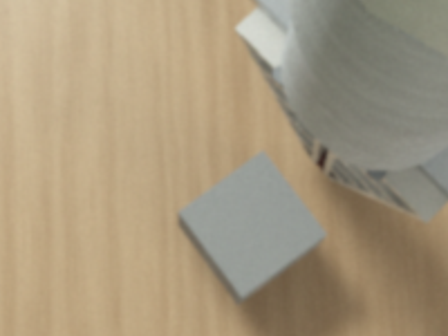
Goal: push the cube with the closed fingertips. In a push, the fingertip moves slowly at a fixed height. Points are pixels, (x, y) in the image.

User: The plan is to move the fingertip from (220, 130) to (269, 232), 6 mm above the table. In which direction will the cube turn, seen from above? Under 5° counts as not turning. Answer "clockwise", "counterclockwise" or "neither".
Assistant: clockwise
